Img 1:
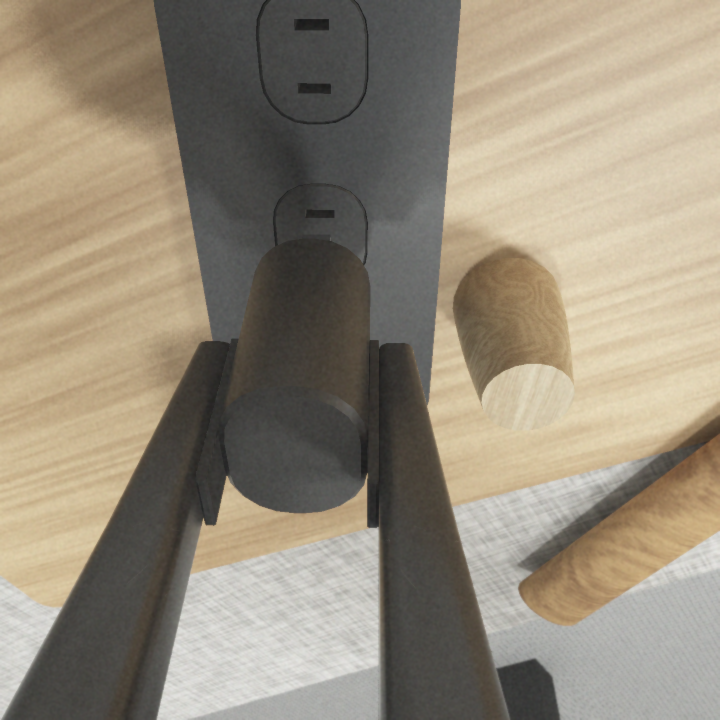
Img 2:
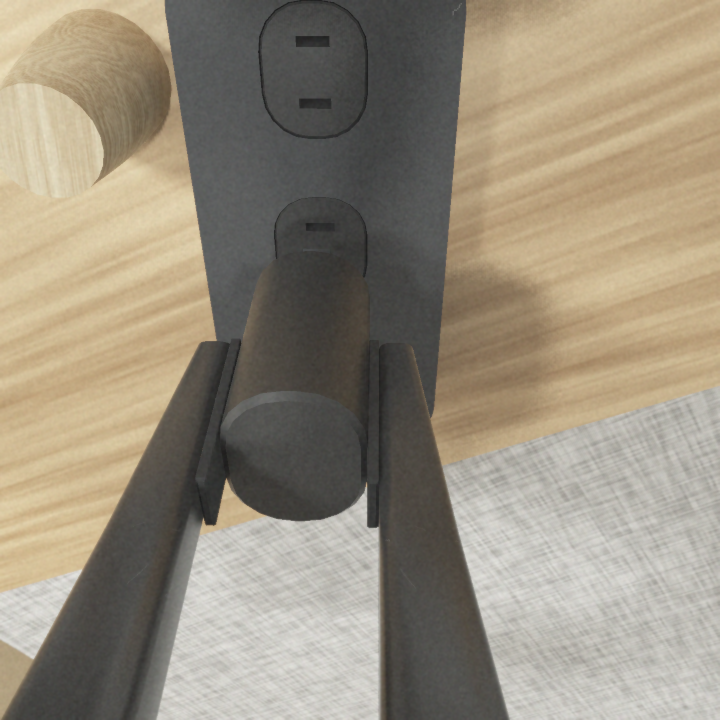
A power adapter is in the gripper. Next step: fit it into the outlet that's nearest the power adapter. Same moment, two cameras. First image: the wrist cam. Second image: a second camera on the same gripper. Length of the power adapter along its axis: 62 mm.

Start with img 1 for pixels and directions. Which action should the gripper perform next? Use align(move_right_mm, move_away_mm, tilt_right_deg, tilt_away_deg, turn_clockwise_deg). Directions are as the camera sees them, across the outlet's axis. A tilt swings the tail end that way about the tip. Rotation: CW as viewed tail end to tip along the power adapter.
align(0.0, 0.3, 0, 0, 0)

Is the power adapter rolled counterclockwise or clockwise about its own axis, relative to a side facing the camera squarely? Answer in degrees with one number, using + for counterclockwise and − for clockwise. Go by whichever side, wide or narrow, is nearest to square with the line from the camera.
8.2

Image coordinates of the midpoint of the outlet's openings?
[320, 237]

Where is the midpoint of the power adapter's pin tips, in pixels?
[318, 260]

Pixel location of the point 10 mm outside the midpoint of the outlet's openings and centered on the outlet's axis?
[318, 259]

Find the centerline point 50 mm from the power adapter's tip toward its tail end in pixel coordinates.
[299, 410]

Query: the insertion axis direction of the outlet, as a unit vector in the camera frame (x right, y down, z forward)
[0.02, -0.65, 0.76]

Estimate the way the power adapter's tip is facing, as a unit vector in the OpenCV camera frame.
[0.02, -0.65, 0.76]

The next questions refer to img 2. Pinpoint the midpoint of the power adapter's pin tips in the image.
[318, 274]

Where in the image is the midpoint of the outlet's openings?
[321, 250]

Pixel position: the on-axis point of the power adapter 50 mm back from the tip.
[300, 418]

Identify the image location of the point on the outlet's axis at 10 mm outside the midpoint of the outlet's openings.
[318, 271]

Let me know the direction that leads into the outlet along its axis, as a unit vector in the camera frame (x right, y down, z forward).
[0.02, -0.62, 0.79]

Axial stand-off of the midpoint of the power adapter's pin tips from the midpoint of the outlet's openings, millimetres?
11.0 mm

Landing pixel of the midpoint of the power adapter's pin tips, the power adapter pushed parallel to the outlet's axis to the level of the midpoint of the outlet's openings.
[321, 251]

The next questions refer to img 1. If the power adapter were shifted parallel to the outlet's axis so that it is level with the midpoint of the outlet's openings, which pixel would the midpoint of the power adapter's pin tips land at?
[320, 236]

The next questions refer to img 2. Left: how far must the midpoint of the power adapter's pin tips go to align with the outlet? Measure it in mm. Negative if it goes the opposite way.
0.0
